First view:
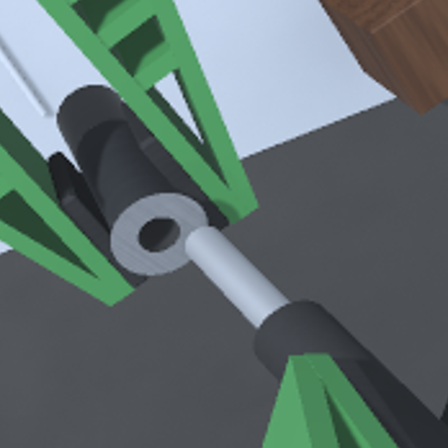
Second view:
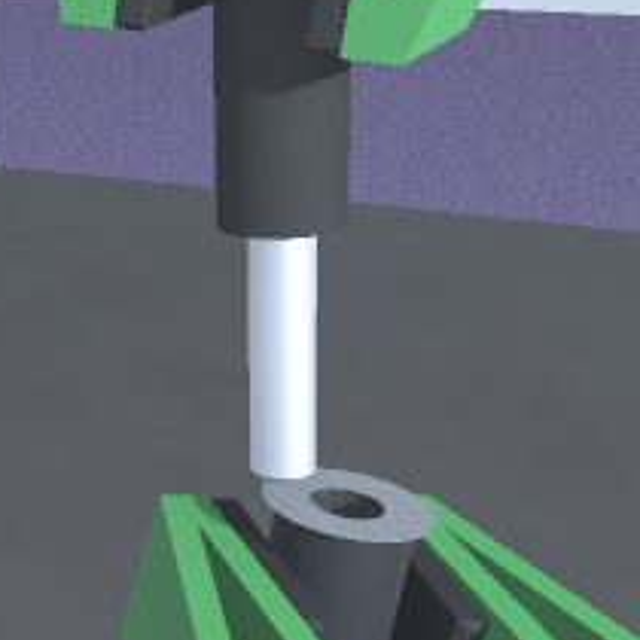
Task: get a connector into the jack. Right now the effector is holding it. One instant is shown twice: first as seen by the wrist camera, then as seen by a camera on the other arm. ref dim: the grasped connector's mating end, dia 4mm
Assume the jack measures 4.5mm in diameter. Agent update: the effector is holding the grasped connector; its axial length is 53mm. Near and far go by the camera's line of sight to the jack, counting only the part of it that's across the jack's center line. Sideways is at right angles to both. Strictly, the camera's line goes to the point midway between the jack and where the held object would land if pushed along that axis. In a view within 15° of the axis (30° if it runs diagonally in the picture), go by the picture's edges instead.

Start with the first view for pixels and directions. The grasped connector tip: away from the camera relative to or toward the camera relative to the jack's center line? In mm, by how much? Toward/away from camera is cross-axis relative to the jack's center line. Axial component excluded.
Away, 2.6 mm

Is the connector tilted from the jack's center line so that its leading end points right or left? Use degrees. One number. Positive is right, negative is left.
-8
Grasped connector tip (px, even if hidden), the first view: (199,239)
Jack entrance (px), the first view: (158,234)
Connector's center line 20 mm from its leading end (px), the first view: (303,346)
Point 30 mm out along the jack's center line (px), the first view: (260,411)
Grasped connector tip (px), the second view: (282,475)
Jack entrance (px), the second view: (347,504)
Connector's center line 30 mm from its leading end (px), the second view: (280,41)
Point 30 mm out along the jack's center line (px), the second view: (444,63)
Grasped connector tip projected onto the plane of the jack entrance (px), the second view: (281,483)
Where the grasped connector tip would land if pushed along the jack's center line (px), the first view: (197,236)
